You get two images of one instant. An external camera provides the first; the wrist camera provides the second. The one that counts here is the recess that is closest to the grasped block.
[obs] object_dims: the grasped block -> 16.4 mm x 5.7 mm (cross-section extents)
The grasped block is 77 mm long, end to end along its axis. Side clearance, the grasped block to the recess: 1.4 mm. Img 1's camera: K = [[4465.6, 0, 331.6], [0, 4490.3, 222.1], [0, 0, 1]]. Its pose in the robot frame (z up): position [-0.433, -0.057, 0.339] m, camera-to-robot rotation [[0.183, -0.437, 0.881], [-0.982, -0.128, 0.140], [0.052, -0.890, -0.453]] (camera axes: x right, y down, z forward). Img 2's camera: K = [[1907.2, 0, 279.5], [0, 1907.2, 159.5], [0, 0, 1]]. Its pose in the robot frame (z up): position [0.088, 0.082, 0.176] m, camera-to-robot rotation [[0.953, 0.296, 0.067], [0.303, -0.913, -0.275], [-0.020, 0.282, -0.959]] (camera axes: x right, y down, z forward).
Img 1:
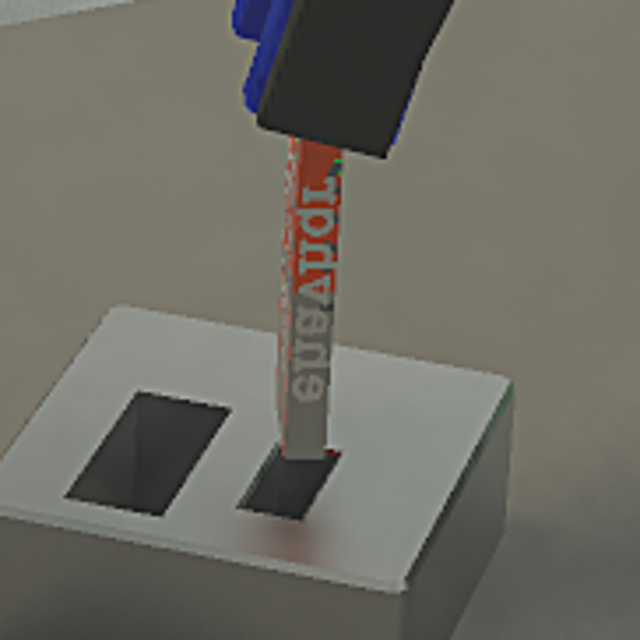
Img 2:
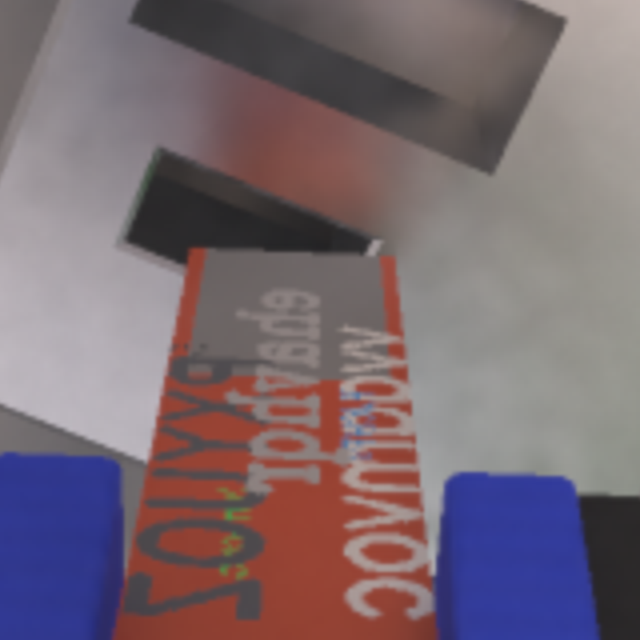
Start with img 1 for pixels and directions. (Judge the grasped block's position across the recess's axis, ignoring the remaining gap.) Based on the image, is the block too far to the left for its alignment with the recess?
No
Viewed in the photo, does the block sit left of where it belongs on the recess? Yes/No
No
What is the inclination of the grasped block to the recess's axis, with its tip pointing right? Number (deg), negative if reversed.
0
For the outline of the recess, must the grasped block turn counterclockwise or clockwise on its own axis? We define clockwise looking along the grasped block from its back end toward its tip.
Clockwise
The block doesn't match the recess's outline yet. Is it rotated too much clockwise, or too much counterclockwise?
It's rotated too much counterclockwise.
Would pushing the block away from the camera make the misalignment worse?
Yes
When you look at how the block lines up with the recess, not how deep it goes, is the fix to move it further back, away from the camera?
No
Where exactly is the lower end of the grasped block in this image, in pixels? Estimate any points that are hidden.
(299, 431)
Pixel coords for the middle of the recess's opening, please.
(290, 479)
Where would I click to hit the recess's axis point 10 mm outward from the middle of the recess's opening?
(293, 416)
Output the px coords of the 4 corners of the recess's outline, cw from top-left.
(281, 442), (338, 453), (299, 518), (241, 506)
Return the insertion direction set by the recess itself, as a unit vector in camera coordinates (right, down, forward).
[-0.05, 0.89, 0.45]
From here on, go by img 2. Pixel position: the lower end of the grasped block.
(291, 283)
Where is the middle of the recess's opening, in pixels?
(247, 243)
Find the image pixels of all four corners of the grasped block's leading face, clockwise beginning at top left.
(197, 252), (387, 260), (384, 314), (196, 306)
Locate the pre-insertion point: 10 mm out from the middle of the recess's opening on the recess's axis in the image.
(243, 284)
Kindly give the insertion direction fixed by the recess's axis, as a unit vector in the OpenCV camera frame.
[0.02, -0.28, 0.96]
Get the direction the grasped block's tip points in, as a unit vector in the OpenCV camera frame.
[0.02, -0.28, 0.96]
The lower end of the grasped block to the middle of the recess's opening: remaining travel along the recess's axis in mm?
5.6 mm
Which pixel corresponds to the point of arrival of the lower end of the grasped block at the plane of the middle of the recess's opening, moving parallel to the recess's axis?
(292, 260)
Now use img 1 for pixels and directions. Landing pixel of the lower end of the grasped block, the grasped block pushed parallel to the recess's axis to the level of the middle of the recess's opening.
(297, 466)
